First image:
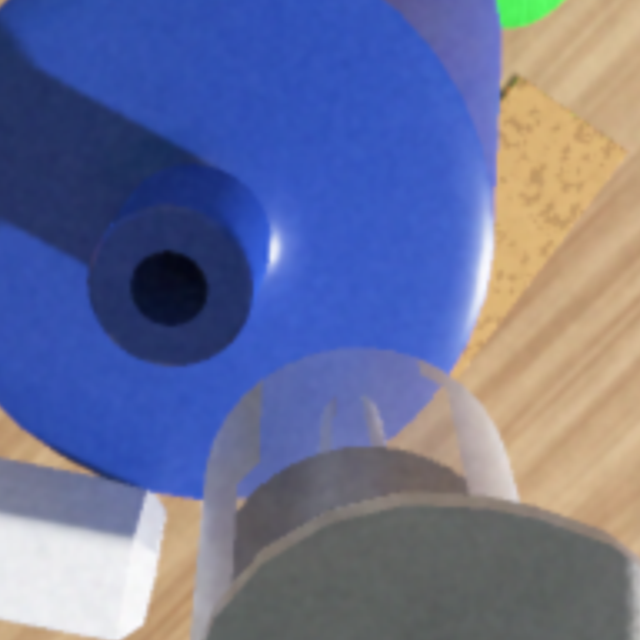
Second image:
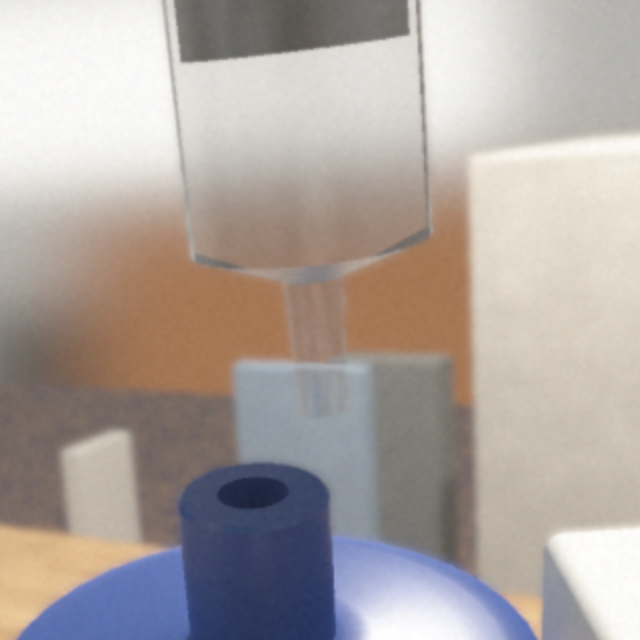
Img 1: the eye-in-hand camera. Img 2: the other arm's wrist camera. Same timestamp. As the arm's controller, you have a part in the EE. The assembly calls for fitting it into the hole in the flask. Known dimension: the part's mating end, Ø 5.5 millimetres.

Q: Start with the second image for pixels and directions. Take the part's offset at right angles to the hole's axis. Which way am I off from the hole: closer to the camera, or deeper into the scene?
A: Deeper into the scene.
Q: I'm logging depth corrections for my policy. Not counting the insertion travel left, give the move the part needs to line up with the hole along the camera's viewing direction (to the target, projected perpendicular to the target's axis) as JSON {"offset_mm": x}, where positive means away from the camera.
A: {"offset_mm": -15.6}
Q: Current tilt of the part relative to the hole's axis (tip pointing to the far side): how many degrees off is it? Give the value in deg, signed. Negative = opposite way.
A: -6
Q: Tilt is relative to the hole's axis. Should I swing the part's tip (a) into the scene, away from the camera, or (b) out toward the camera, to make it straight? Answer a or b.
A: a
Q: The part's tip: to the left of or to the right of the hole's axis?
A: Right
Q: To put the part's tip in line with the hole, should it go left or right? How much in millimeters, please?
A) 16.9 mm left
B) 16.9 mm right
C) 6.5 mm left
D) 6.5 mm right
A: C
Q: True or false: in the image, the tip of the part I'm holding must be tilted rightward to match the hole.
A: False
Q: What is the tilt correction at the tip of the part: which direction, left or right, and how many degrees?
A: Left, 2°
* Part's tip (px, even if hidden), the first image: [350, 419]
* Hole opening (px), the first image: [169, 288]
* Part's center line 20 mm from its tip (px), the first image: [359, 519]
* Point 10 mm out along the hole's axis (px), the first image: [147, 329]
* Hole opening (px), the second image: [252, 492]
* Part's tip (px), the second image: [323, 410]
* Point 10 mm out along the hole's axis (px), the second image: [244, 378]
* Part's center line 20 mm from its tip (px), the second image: [305, 190]
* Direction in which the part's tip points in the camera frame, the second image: [0.12, 0.93, 0.35]
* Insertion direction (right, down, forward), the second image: [0.09, 0.89, 0.44]
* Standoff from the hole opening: 0.4 mm
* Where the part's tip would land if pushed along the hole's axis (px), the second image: [324, 413]
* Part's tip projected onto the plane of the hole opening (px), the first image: [350, 418]
